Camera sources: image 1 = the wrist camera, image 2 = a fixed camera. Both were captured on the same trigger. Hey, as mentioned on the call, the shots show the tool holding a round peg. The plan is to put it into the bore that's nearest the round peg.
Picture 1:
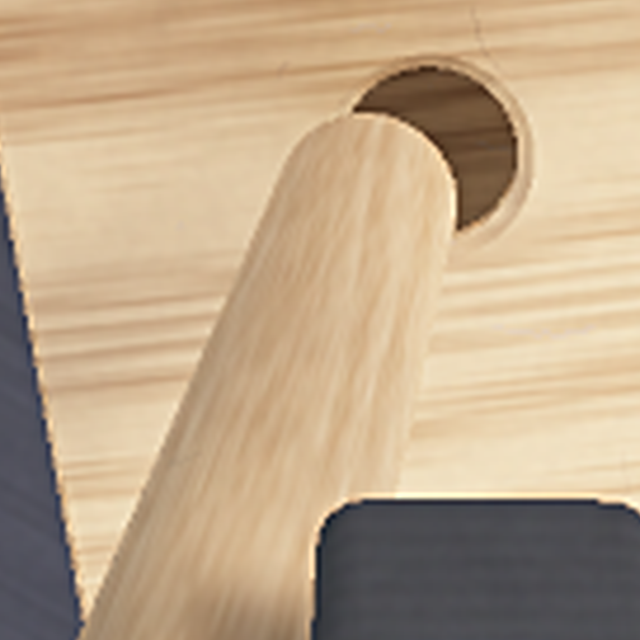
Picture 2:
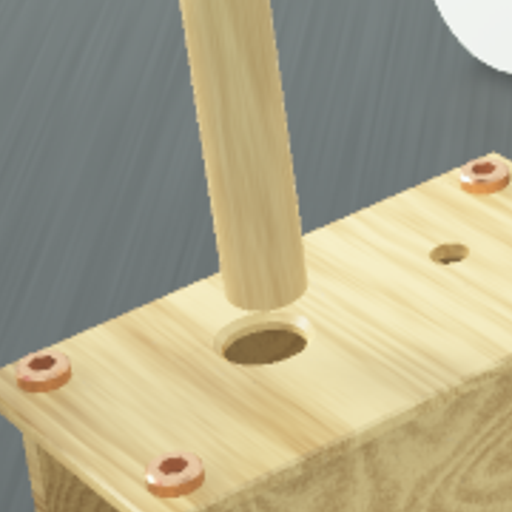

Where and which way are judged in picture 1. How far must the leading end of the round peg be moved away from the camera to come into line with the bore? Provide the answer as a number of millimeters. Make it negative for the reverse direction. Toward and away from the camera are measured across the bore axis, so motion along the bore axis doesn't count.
0.3
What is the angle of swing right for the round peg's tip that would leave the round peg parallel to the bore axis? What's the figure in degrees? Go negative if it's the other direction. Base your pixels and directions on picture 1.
-5
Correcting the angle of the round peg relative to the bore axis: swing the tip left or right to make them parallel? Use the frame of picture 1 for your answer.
left
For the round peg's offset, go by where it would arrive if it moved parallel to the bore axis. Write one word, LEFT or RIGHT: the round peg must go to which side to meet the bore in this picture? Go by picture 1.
RIGHT
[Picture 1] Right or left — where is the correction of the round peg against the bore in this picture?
Right
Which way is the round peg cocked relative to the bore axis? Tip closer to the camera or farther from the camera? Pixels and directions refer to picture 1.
farther
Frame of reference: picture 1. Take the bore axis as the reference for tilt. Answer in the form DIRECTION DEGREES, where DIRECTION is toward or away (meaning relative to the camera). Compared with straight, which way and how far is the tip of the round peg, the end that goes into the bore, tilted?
away 2
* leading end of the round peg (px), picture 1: [366, 203]
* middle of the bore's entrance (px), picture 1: [429, 160]
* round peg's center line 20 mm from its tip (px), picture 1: [325, 332]
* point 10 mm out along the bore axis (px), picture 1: [431, 222]
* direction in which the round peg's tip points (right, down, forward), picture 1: [0.05, -0.45, 0.89]
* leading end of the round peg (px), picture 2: [266, 286]
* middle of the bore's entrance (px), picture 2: [263, 337]
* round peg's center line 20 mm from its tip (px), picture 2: [242, 123]
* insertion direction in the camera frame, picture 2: [0.09, 0.93, 0.36]
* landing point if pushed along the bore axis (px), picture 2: [275, 350]
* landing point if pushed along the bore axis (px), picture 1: [367, 155]
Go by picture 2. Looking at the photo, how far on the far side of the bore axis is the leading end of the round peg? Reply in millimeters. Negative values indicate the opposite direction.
-3.0
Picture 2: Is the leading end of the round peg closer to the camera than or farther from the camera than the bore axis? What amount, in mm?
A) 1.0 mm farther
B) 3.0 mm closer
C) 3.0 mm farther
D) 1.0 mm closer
B
